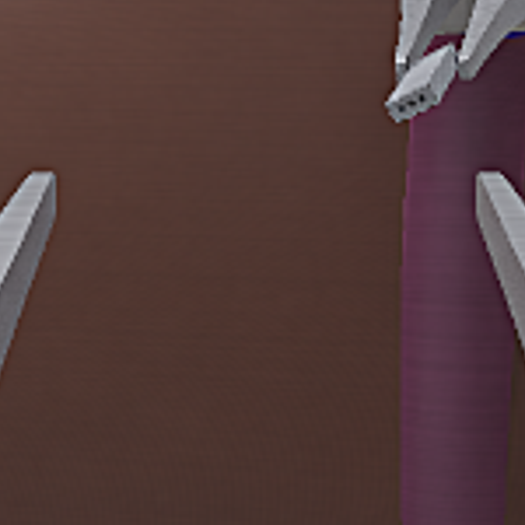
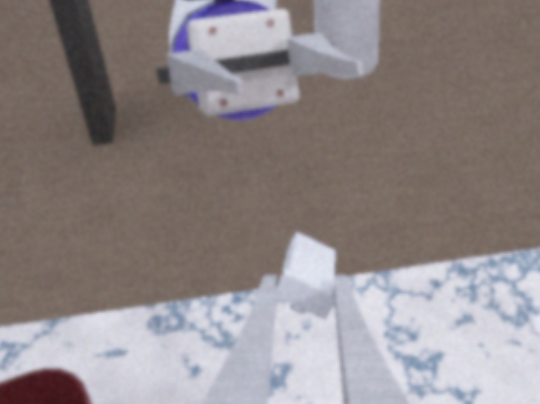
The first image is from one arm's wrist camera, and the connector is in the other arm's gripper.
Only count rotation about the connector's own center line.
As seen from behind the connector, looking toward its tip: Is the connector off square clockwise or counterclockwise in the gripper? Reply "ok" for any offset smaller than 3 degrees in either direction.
clockwise

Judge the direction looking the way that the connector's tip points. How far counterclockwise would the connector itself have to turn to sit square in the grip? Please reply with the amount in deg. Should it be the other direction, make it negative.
25.9

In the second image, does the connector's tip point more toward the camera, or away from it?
away
